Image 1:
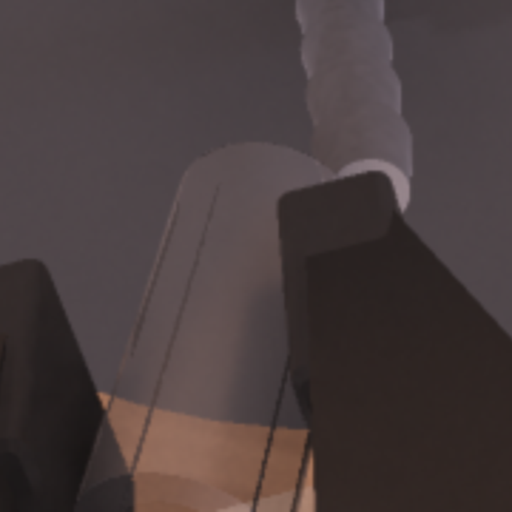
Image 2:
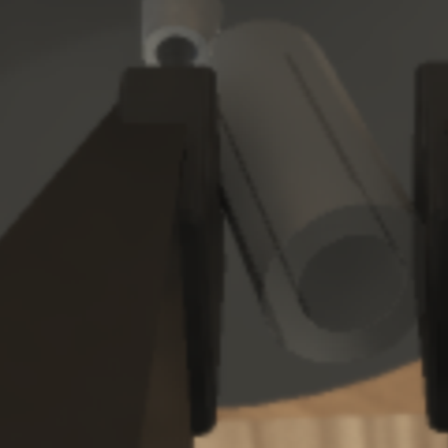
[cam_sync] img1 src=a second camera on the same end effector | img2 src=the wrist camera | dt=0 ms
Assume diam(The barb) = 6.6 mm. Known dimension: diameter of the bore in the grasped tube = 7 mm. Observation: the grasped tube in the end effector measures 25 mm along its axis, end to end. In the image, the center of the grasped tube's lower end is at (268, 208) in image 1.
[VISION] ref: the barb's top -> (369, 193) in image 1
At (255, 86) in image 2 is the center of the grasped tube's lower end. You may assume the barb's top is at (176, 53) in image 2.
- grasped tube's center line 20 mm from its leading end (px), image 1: (199, 465)
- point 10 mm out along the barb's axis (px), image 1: (384, 291)
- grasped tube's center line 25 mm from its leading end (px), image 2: (350, 281)
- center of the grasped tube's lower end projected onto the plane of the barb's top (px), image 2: (256, 73)
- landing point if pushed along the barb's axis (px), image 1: (267, 193)

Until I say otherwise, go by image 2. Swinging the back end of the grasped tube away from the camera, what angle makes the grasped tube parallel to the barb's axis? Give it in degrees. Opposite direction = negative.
7.3

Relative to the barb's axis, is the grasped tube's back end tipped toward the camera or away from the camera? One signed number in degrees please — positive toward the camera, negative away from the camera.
7.3

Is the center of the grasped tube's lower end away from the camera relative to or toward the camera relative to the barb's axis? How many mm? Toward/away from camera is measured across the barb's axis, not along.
away, 1 mm

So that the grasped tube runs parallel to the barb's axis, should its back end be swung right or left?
left

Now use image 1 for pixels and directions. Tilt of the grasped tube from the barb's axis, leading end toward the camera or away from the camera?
toward
